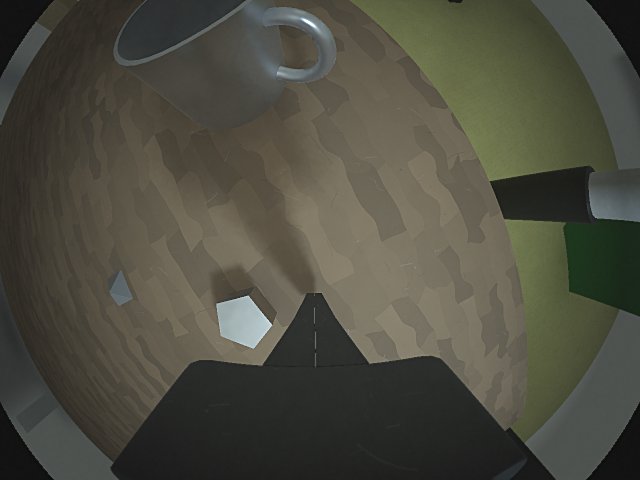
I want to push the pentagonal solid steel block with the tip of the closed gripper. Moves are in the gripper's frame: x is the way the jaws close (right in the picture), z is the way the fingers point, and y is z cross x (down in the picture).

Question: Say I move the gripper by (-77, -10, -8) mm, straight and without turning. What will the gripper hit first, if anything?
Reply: The pentagonal solid steel block
